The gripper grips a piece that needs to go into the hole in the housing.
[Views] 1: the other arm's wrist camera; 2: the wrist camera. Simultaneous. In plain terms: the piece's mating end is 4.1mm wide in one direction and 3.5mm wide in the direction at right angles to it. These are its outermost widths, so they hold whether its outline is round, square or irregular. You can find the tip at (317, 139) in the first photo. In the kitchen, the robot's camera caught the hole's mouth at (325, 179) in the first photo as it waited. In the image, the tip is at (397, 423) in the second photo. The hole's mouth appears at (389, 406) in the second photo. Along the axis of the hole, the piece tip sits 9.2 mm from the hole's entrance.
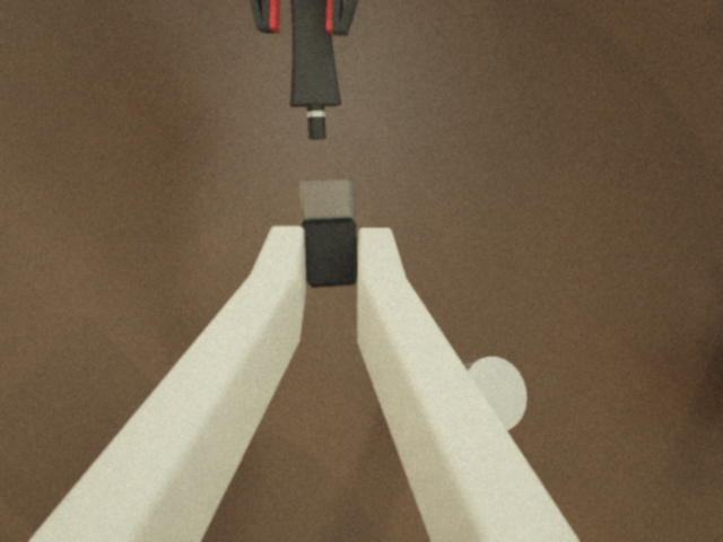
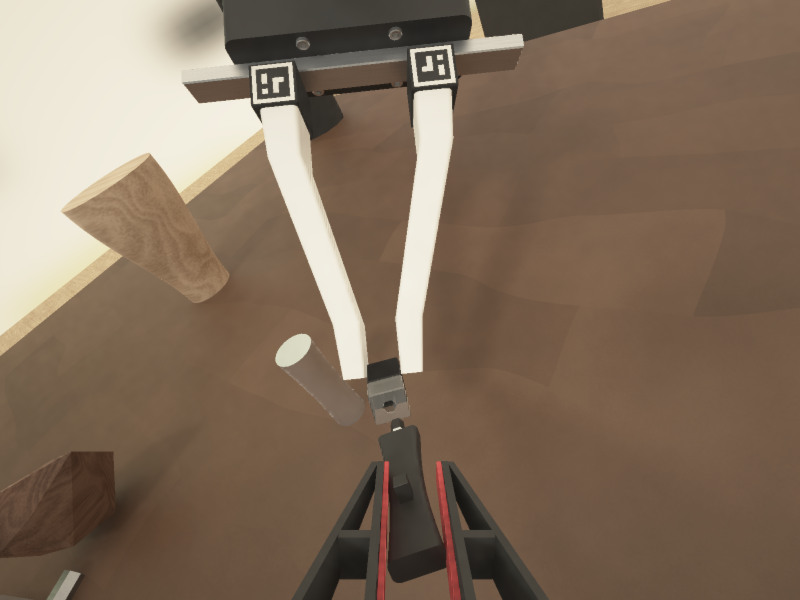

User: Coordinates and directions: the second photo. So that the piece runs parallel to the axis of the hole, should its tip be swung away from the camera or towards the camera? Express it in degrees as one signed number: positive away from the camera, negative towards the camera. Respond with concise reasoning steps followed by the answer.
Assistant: Tip at (397, 423)
30 mm back along its center line: (408, 498)
If it were straight, that would be at (408, 498)
The difference has a component of 0.0 px away from the camera
At about 3.66 px/mm, that's 0.0 / 3.66 = 0.0 mm
Its back end leans asin(0.0 / 30) = 0° that way
So: 0
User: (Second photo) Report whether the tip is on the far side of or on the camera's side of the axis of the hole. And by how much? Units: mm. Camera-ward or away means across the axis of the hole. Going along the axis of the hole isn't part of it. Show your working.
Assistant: The second photo: tip at (397, 423), hole at (389, 406)
The first photo: tip at (317, 139), hole at (325, 179)
Let g be the gap along the axis, d the offset away from the second photo's camera, and s the offset to the right in the second photo
s ≈ 1.4 mm
In the second photo it looks 5.0 mm out along the axis: 0.51 g + 0.86 d - 0.01 s = 5.0
In the first photo it looks 9.2 mm out along the axis: 1.0 g - 0.01 d = 9.2
Solving: g = 9.2 mm, d = 0.4 mm
So: 0.4 mm to the far side
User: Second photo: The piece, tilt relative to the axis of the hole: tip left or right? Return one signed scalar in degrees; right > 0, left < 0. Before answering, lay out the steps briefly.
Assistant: Tip at (397, 423)
30 mm back along its center line: (408, 498)
If it were straight, that would be at (408, 498)
The difference has a component of 0.0 px left
At about 4.47 px/mm, that's 0.0 / 4.47 = 0.0 mm
Its back end leans asin(0.0 / 30) = 0° that way
So: 0
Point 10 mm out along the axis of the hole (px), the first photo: (323, 135)
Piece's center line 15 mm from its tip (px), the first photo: (313, 70)
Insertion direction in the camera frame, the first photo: [0.04, 0.99, 0.14]
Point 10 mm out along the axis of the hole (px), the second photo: (392, 424)
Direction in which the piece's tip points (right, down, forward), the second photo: [-0.09, -0.28, 0.96]
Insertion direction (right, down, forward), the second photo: [-0.09, -0.28, 0.96]
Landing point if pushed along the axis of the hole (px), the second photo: (394, 406)
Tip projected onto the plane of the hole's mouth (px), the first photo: (319, 180)
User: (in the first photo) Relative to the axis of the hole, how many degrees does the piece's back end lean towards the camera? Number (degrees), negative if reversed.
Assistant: 0
